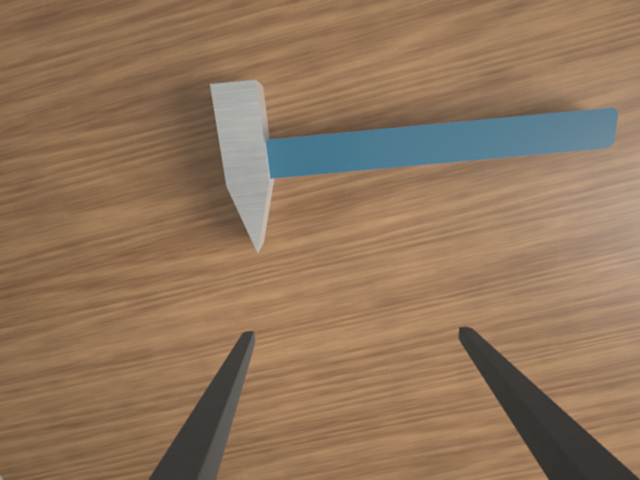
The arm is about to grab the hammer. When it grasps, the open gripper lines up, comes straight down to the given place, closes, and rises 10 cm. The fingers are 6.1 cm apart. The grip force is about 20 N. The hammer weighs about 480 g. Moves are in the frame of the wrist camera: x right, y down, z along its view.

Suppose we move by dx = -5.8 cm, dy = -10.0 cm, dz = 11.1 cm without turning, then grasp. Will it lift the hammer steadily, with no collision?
Yes.

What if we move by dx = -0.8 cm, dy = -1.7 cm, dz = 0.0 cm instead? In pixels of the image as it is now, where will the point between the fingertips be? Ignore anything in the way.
(329, 276)

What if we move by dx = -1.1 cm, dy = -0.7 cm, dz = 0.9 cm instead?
(319, 305)

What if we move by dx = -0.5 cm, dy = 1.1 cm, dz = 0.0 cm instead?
(341, 370)

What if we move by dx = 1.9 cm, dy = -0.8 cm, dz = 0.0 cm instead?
(420, 307)
